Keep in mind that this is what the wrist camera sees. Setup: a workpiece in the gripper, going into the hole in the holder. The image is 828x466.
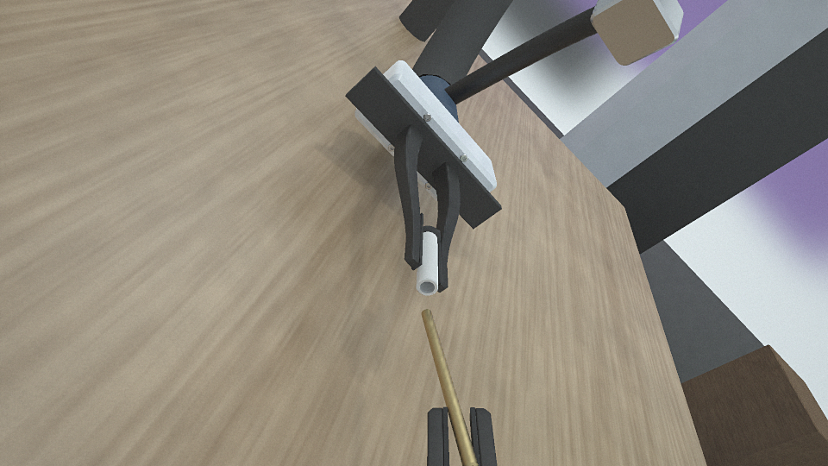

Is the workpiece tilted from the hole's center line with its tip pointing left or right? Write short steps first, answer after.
Tip at [426, 312]
50 mm back along its center line: [455, 413]
If it were straight, that would be at [424, 425]
The difference has a component of 30.3 px right
At about 3.43 px/mm, that's 30.3 / 3.43 = 8.8 mm
Its tail end leans asin(8.8 / 50) = 10° that way, so its tip points left
So: left
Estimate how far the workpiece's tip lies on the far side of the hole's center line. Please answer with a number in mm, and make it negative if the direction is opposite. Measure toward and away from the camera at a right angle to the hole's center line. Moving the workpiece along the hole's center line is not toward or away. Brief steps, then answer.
Tip at [426, 312], hole at [427, 287]
Gap along the axis ≈ 4.7 mm
Pushed straight in, it lands at [426, 304]
Its miss has a component of 16.9 px away from the camera
Scale that way ≈ 2.04 px/mm
Offset = 16.9 / 2.04 = 8.3 mm
So: 8.3
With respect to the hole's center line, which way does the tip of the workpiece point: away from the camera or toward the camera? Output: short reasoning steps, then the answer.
If it were straight, the workpiece would be seen about 41° from end-on
It's seen about 37° from end-on
Its tail end leans 41 - 37 = 4° toward the camera, so its tip points away from the camera
So: away
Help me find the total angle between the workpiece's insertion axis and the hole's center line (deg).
11°
